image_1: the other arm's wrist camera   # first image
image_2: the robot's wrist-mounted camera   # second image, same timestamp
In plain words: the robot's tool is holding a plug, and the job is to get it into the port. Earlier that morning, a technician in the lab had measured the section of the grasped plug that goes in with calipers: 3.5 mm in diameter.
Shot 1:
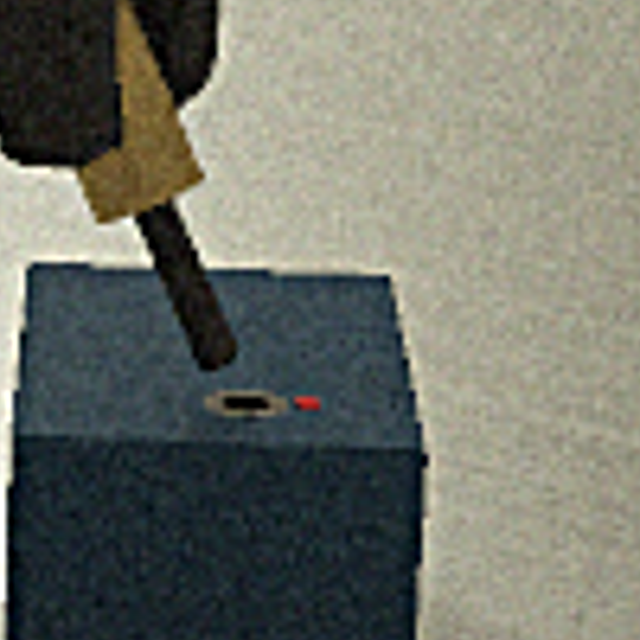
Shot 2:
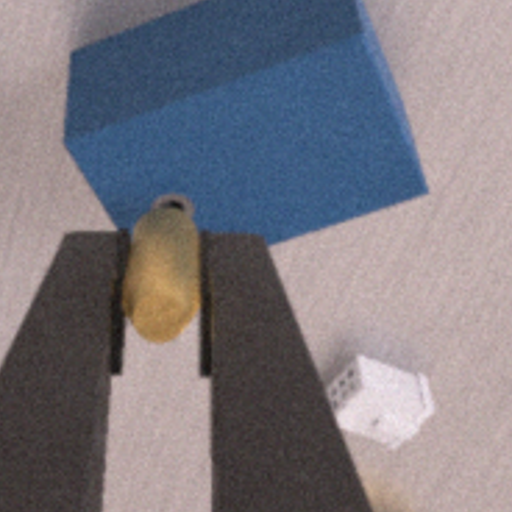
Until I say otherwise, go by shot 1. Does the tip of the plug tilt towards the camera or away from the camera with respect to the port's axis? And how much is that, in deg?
8° towards

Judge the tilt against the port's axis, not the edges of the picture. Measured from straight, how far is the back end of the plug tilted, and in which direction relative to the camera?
8°, away from the camera

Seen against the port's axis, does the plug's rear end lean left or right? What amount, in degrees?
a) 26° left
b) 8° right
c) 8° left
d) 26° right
a

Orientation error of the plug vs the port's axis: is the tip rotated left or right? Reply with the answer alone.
right

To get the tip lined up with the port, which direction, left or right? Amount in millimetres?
2 mm right

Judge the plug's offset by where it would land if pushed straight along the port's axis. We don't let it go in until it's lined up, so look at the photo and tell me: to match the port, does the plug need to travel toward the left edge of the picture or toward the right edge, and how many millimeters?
Toward the right edge, 2 mm

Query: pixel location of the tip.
[221, 365]

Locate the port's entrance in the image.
[246, 403]

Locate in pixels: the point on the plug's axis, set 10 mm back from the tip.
[171, 248]

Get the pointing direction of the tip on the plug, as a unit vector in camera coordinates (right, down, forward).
[0.39, 0.91, 0.15]

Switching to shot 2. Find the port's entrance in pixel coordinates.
[172, 210]

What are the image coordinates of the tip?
[167, 214]

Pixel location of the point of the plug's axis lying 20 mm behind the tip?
[164, 250]

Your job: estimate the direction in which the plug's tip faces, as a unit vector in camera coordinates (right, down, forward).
[0.03, -0.20, 0.98]

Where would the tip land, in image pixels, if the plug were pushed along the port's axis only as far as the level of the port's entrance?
[167, 201]

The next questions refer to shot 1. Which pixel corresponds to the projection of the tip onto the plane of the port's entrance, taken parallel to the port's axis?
[219, 403]
